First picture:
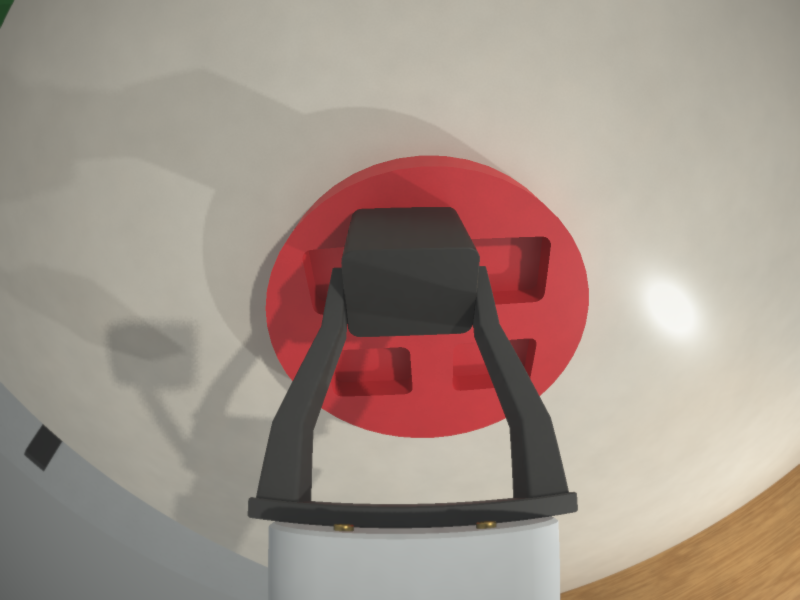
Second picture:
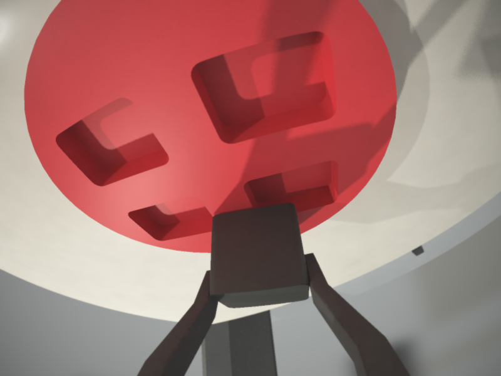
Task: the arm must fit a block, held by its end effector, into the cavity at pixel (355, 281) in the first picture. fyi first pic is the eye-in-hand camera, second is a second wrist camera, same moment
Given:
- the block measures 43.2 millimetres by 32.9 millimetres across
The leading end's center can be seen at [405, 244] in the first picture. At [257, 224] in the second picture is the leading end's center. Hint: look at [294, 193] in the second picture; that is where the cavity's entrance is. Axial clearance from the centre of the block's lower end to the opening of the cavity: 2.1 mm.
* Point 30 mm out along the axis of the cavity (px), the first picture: [347, 319]
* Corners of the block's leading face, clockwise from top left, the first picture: [350, 208], [458, 206], [454, 277], [356, 280]
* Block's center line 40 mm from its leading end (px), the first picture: [411, 293]
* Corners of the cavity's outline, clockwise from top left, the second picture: [240, 182], [338, 158], [337, 202], [259, 221]
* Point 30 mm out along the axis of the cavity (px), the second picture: [308, 249]
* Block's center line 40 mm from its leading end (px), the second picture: [263, 296]
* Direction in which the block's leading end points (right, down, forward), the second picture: [-0.05, -0.77, 0.64]
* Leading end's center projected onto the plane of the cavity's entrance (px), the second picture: [257, 221]
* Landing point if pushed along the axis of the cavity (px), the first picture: [405, 242]
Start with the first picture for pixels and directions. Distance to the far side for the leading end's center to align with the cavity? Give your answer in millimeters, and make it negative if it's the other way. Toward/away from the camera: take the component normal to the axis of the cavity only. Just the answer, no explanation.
21.3
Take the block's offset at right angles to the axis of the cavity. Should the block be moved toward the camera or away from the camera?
away from the camera
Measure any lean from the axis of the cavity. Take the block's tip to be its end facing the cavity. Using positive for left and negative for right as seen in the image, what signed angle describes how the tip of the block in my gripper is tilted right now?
2°
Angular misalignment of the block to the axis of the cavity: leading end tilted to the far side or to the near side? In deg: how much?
0°
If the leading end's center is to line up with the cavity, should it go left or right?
Left
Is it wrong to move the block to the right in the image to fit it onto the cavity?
Yes
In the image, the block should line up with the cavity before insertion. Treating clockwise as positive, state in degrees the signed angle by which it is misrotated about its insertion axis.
+3°
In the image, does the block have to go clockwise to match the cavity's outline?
No.
